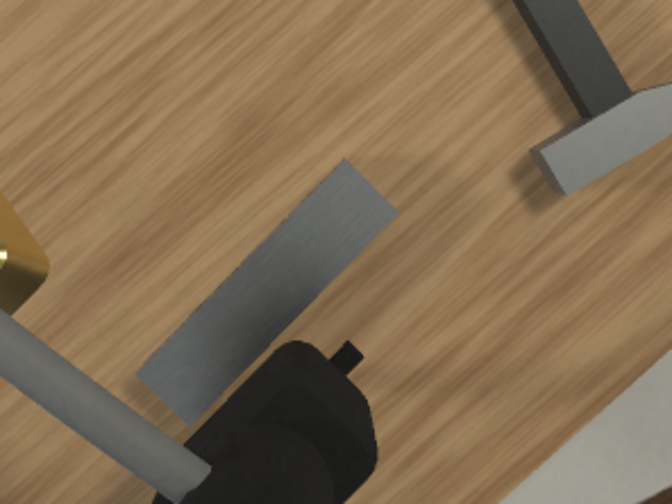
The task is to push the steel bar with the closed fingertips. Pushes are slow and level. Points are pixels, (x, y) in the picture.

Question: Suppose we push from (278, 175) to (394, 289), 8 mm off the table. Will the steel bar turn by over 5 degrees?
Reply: Yes
